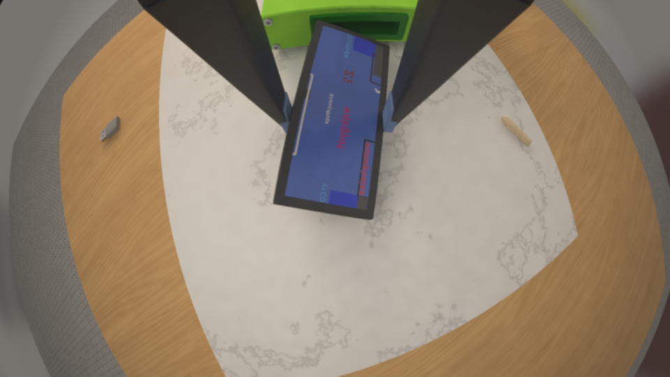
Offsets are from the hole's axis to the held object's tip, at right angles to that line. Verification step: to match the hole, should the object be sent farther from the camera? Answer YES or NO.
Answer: YES
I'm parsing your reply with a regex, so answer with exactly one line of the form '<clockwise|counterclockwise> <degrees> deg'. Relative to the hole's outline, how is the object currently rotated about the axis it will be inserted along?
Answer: clockwise 20 deg
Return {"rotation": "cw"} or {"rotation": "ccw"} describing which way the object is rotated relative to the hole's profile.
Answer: {"rotation": "cw"}
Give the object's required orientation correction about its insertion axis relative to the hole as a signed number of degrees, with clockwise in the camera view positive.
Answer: -20°
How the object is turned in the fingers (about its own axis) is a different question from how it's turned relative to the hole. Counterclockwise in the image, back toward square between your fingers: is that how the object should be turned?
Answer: Yes
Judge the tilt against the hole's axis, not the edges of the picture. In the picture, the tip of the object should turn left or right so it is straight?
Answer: left
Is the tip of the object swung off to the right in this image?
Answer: Yes.
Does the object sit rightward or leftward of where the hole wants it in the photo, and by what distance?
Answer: Leftward, 6.3 mm
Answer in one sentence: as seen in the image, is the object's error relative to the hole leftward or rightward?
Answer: Its error is leftward.
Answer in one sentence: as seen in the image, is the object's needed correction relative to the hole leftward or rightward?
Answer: Its needed correction is rightward.
